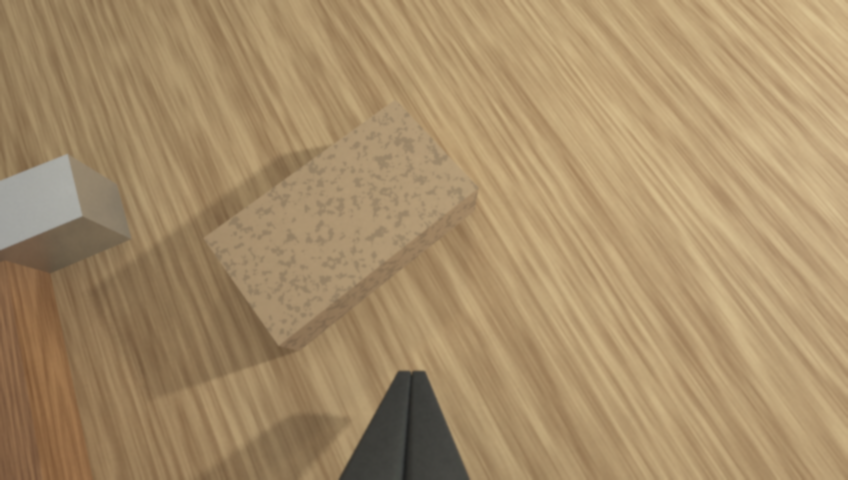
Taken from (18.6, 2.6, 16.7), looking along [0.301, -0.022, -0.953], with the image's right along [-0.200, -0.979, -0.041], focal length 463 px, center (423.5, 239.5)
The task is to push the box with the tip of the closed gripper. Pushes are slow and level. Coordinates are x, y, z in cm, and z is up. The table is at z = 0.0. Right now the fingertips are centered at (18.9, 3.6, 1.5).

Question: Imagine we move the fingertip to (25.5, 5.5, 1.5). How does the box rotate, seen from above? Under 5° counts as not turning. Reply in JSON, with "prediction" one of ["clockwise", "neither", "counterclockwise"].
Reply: {"prediction": "clockwise"}

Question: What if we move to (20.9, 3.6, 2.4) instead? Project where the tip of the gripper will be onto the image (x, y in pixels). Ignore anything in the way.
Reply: (397, 313)

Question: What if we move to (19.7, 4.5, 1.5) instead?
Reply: (378, 359)

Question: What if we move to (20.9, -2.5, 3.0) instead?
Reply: (593, 270)

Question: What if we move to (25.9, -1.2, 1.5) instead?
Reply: (503, 157)
